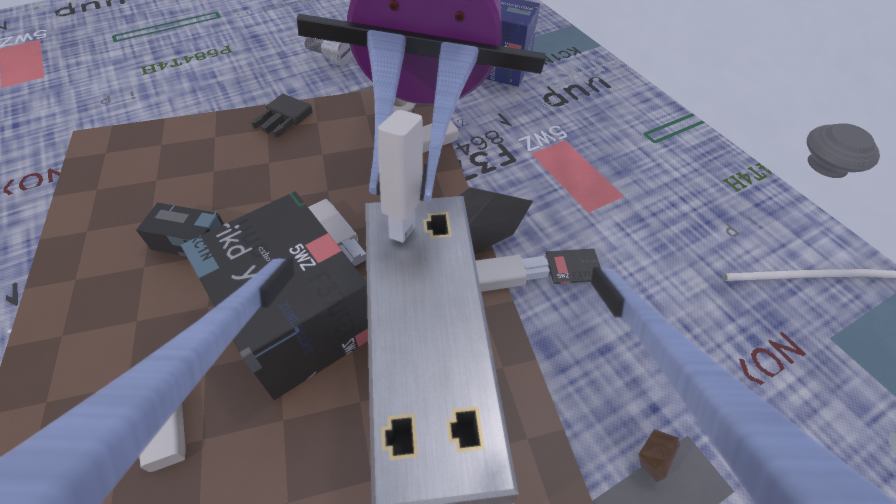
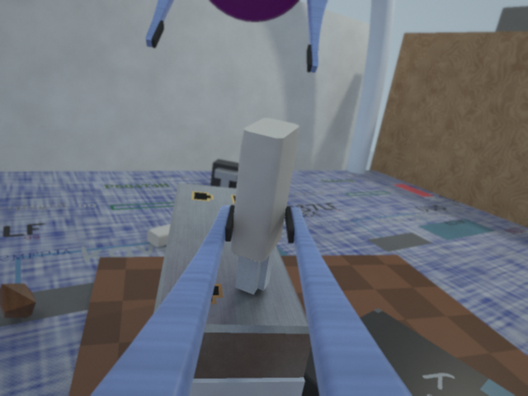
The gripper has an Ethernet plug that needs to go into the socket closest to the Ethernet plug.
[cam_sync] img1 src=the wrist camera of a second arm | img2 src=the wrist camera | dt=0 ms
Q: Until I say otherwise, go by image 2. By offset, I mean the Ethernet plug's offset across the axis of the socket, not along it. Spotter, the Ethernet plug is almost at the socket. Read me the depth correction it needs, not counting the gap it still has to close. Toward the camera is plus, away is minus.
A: +6.5 mm

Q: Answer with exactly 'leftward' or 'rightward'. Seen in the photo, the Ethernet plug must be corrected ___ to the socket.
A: leftward

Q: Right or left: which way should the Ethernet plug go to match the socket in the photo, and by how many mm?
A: Left, 16.0 mm

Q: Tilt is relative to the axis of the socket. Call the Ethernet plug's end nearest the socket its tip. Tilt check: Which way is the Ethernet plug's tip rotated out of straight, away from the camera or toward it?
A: The tip is rotated 9° away from the camera.

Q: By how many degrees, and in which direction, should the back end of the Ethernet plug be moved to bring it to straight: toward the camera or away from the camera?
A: 9°, away from the camera

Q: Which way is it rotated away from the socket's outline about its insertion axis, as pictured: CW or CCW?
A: CW

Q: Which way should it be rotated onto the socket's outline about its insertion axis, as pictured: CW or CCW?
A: CCW

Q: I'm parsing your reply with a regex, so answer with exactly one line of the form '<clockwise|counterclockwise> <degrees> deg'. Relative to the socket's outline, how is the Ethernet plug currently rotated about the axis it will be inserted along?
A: clockwise 31 deg

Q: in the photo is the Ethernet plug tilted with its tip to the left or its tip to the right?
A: right

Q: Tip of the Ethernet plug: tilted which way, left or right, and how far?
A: 2° to the right
